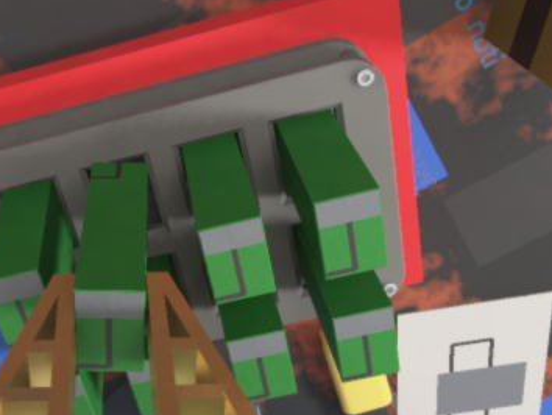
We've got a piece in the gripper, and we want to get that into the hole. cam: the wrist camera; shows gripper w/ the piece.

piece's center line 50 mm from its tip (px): (112, 305)
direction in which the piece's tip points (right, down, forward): [0.05, -0.54, 0.84]
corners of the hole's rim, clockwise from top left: (85, 173), (144, 158), (164, 229), (108, 243)
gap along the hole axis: 7.8 mm
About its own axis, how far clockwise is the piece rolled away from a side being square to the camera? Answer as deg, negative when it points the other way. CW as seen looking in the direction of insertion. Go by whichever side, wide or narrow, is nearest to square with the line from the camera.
-5
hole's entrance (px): (125, 202)
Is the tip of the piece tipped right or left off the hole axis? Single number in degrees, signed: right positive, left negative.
3
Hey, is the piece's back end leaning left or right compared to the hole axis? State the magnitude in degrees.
left, 3°
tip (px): (120, 197)
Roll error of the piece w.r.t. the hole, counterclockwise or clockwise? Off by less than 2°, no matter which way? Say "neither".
clockwise
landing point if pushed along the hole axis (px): (120, 184)
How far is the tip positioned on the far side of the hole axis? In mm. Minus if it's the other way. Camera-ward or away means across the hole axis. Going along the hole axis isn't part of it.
-5.4
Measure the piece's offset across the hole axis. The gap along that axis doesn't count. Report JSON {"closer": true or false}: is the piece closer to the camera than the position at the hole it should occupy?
{"closer": true}
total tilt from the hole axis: 3°
